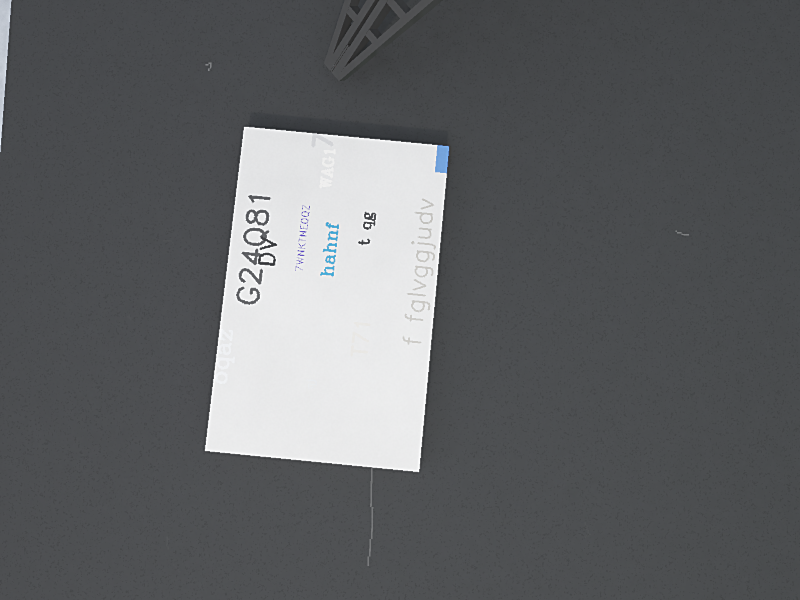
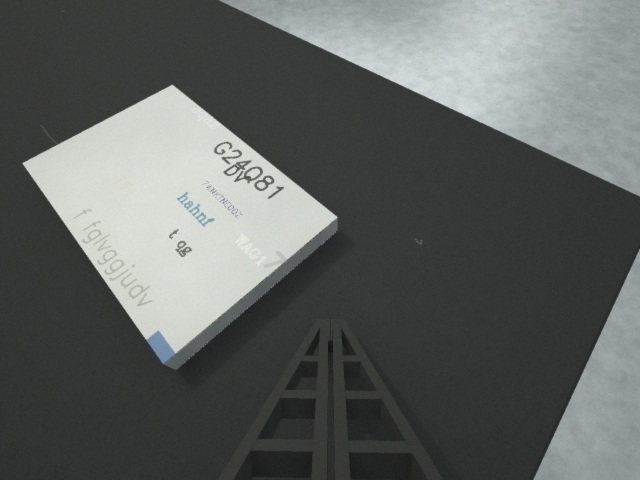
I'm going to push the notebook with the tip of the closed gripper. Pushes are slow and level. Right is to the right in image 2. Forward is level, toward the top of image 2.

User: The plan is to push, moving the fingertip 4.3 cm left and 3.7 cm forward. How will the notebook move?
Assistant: It slides along with almost no turn.
